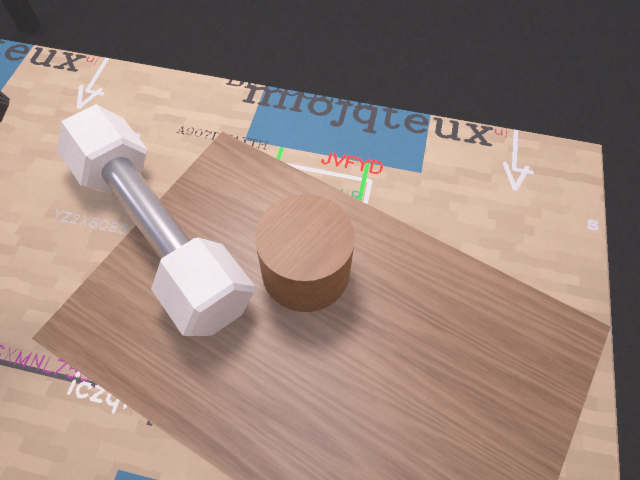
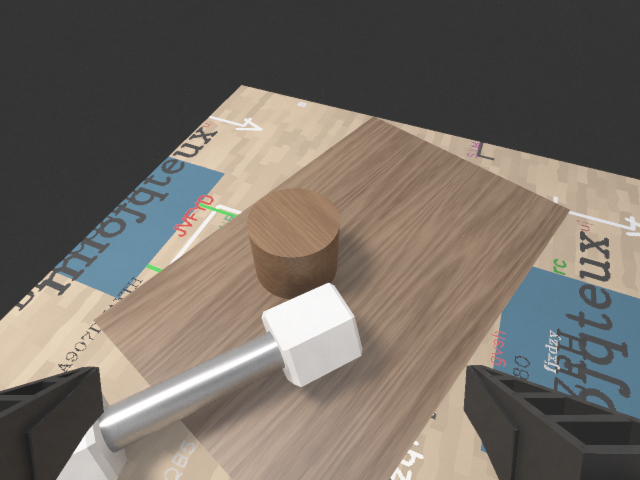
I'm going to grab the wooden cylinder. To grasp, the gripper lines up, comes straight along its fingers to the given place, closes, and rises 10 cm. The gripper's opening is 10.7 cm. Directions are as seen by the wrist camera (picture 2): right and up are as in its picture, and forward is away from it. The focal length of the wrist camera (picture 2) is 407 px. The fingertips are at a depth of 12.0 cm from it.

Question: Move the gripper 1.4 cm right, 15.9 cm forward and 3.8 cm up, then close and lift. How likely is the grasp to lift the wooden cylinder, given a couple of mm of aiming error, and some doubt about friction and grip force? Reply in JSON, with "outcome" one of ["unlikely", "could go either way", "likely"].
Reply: {"outcome": "could go either way"}
